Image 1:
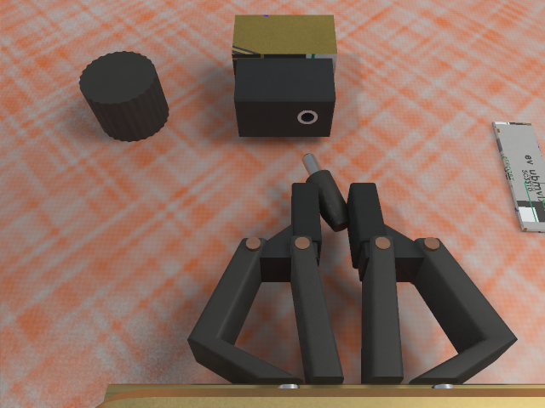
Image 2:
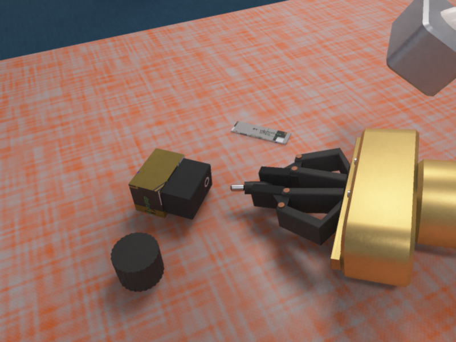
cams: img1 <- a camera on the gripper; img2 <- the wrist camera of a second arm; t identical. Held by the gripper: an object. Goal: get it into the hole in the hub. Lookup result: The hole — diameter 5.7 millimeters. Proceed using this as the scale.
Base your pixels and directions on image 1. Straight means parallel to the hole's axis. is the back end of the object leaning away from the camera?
yes
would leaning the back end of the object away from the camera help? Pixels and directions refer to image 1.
no
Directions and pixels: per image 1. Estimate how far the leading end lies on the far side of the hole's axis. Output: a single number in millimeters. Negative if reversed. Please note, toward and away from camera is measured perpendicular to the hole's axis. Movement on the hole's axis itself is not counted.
-0.6
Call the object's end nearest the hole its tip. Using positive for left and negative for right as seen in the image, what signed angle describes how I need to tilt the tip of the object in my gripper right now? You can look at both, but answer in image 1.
-20°
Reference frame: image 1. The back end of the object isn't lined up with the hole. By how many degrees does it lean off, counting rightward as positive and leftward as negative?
+20°
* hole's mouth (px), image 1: (307, 117)
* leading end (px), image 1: (307, 156)
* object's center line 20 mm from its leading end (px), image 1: (327, 197)
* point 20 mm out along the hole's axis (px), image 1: (309, 155)
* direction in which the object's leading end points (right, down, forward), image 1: [-0.34, -0.82, 0.46]
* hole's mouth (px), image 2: (206, 181)
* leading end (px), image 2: (230, 188)
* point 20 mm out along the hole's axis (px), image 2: (229, 187)
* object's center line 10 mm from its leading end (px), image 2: (243, 187)
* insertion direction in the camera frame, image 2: [-0.94, -0.22, 0.27]
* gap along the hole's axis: 21.1 mm
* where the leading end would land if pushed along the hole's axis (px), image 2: (206, 182)
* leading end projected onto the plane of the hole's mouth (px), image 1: (305, 116)
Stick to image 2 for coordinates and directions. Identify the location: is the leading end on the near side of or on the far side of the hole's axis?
near side
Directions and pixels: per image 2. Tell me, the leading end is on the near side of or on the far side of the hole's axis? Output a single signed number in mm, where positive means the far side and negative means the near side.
-0.9
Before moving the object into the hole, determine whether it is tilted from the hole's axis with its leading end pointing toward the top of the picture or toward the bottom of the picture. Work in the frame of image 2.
down
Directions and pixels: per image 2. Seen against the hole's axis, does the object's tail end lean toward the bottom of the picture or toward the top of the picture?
up
